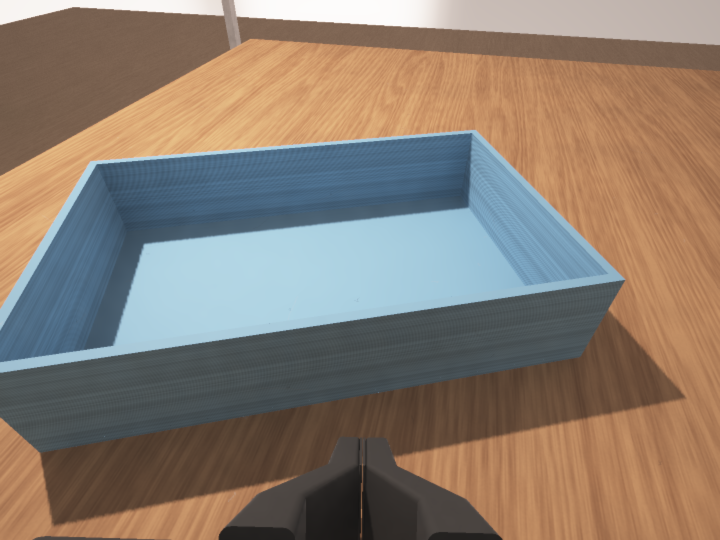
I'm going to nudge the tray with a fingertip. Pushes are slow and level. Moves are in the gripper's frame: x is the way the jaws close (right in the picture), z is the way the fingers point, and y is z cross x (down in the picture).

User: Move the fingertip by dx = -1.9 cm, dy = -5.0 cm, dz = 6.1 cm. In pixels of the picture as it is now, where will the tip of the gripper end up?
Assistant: [322, 290]

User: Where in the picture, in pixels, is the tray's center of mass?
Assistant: [314, 263]

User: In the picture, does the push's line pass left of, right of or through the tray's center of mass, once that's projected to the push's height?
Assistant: Through it

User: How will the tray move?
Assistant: It slides along with almost no turn.
